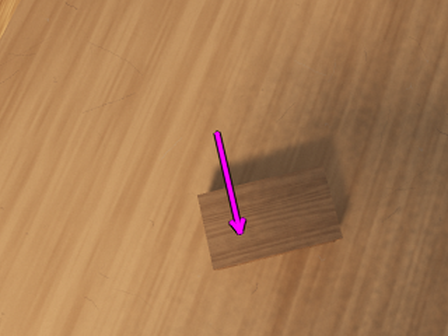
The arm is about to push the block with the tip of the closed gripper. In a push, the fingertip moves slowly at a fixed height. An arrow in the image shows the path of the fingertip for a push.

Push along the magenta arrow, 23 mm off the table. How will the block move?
It slides, and turns counterclockwise by about 50° (seen from above).
